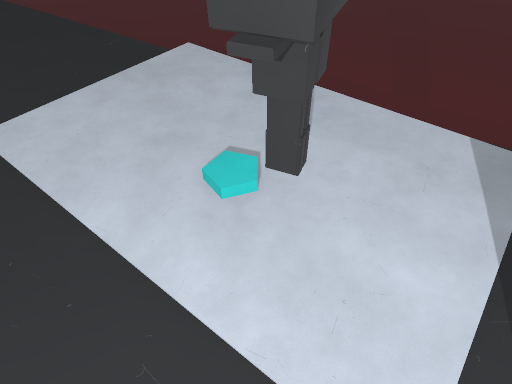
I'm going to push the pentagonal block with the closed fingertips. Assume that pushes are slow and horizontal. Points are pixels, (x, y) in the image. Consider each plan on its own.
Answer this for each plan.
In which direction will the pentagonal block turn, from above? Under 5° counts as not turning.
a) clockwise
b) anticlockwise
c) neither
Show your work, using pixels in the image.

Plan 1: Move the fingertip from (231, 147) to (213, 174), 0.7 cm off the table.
Center of mass: (232, 173)
Looking along the push, its line passes 1.8 cm right of the center of mass.
Pushing on the right turns it counterclockwise.
Answer: b

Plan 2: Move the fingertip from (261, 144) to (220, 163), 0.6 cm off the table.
Center of mass: (232, 173)
Looking along the push, its line passes 2.2 cm right of the center of mass.
Pushing on the right turns it counterclockwise.
Answer: b

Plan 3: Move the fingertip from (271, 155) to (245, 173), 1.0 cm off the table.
Center of mass: (232, 173)
Looking along the push, its line passes 1.1 cm left of the center of mass.
Pushing on the left turns it clockwise.
Answer: a

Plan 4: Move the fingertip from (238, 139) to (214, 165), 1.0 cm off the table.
Center of mass: (232, 173)
Looking along the push, its line passes 2.1 cm right of the center of mass.
Pushing on the right turns it counterclockwise.
Answer: b

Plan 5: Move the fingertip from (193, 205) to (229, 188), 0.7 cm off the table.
Center of mass: (232, 173)
Looking along the push, its line passes 1.7 cm right of the center of mass.
Pushing on the right turns it counterclockwise.
Answer: b
